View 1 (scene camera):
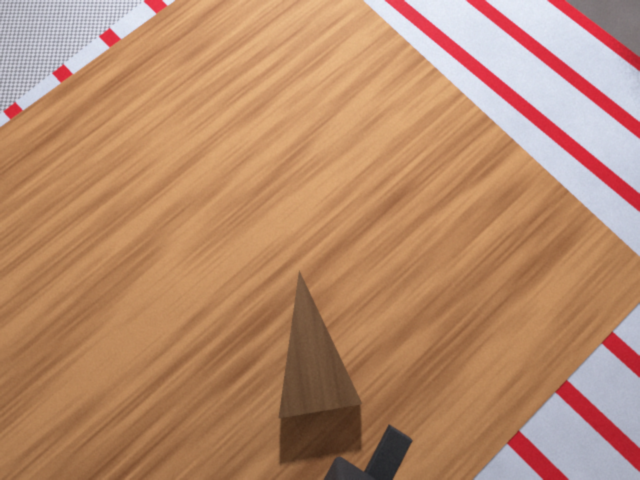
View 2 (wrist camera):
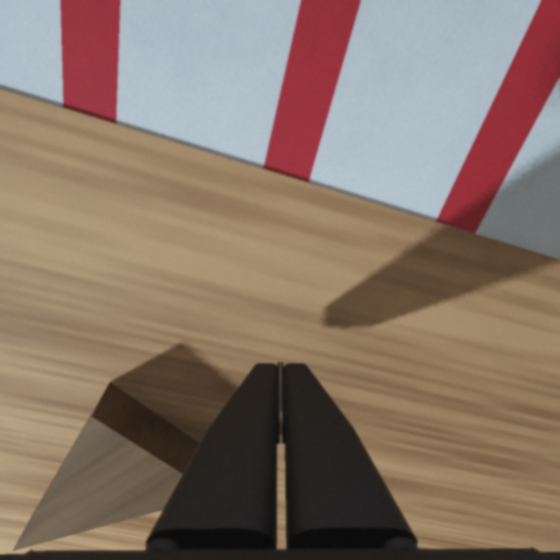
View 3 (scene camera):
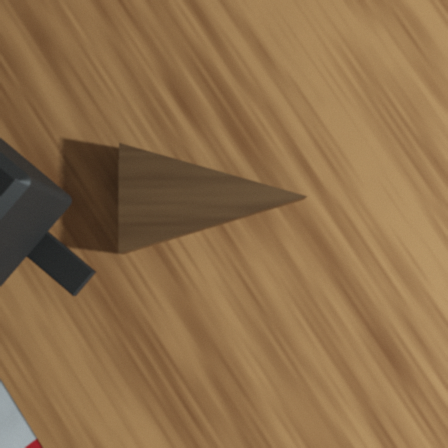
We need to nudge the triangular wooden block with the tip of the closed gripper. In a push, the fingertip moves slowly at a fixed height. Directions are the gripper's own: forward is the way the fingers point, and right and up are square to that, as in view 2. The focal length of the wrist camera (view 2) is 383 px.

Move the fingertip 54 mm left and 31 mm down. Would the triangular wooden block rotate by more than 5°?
Yes

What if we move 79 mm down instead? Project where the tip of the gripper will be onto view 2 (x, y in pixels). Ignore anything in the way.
(281, 522)

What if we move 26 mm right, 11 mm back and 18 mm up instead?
(389, 345)

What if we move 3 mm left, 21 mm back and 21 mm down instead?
(270, 485)

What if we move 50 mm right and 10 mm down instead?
(444, 396)
